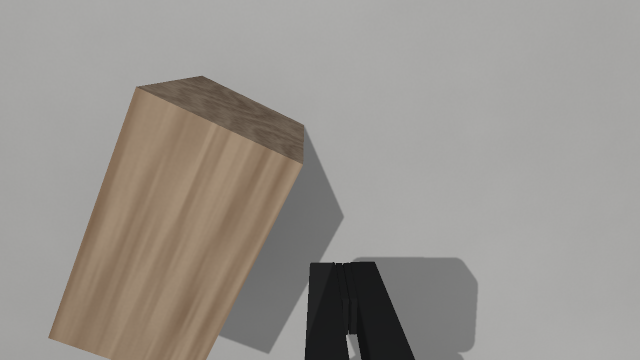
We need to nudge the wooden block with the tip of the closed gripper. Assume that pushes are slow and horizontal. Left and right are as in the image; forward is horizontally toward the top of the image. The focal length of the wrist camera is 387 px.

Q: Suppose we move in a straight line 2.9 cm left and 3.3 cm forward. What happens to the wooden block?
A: It slides, and turns counterclockwise by about 35° (seen from above).

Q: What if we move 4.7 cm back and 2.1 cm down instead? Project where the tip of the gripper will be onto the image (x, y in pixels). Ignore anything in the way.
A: (336, 356)

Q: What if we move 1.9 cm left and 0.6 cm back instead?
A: (277, 297)

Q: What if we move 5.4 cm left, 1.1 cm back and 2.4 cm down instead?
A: (184, 272)

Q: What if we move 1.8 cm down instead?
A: (337, 249)
